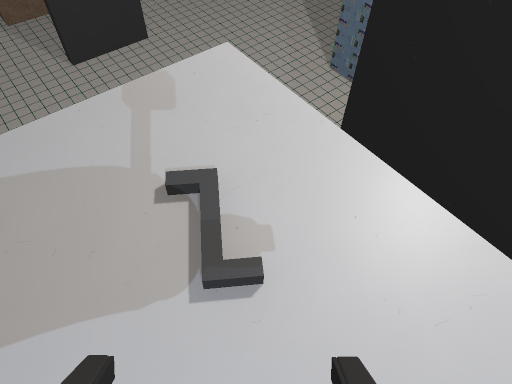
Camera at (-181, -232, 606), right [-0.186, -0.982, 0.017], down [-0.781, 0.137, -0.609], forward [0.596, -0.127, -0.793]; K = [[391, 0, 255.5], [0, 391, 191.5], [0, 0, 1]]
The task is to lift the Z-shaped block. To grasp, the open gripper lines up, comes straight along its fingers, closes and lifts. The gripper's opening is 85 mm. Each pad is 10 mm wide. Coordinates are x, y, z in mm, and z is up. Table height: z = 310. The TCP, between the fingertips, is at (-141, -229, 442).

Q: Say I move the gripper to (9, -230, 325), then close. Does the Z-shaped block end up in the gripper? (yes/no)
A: yes
